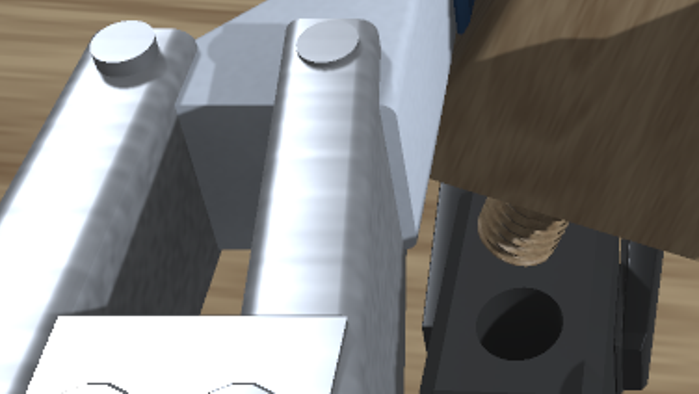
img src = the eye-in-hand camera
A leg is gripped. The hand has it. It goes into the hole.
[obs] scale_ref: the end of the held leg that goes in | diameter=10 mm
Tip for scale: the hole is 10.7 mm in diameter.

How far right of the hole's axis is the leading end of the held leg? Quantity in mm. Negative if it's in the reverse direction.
1
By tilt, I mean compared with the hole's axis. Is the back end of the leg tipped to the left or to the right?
right
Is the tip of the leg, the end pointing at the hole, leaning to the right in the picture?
No
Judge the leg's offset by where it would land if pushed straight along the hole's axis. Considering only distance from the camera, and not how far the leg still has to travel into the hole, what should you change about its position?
Move it closer to the camera
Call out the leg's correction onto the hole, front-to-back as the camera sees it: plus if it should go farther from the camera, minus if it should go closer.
-1 mm
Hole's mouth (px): [519, 323]
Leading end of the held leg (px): [516, 233]
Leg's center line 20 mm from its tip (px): [574, 118]
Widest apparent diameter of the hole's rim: 88 px
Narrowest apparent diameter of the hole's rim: 72 px
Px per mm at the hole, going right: 8.2
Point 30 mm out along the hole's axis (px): [502, 152]
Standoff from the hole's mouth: 15 mm
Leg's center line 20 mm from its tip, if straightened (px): [504, 110]
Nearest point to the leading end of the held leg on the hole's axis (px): [511, 242]
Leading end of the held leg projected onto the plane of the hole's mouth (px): [523, 314]
